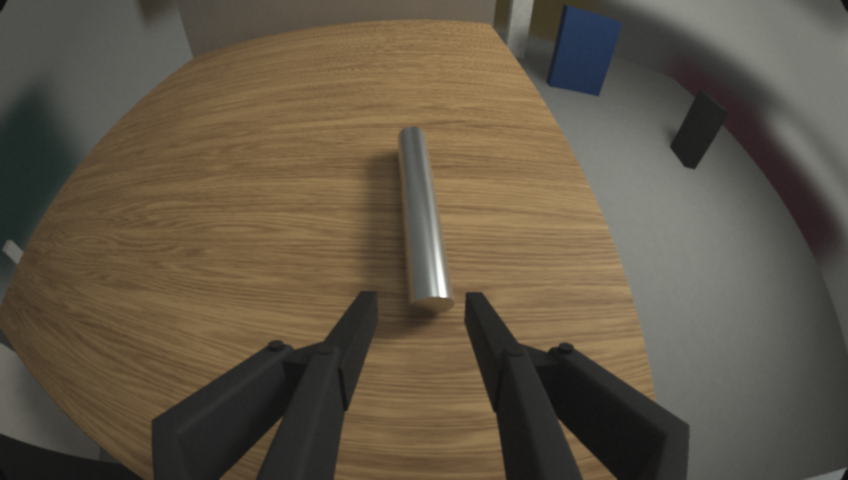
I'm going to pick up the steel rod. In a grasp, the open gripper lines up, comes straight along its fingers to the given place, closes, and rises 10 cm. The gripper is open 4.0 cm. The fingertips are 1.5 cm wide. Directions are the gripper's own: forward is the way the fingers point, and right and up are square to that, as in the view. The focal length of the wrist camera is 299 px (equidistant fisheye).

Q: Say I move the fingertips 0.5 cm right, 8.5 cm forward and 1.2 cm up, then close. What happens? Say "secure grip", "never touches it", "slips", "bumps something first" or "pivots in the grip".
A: pivots in the grip
